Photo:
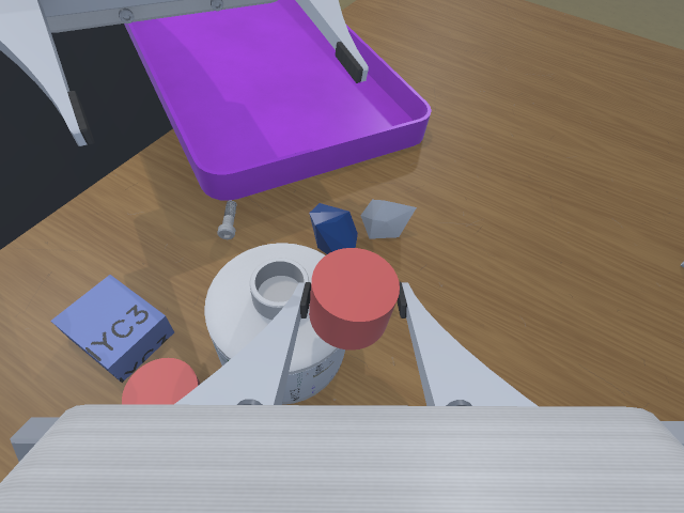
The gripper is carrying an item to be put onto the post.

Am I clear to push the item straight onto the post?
Not yet. Shift the item 25.5 mm left and 13.6 mm to the far side. Then slide it straight on.
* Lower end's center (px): [348, 313]
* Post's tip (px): [279, 280]
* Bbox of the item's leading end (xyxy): [309, 281, 387, 350]
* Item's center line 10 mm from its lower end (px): [352, 298]
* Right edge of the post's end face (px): [308, 282]
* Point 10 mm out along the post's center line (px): [278, 265]
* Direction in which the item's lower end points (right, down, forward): [-0.10, 0.61, 0.79]
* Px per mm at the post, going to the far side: 2.3
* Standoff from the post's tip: 2.8 mm
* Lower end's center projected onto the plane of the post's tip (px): [347, 317]
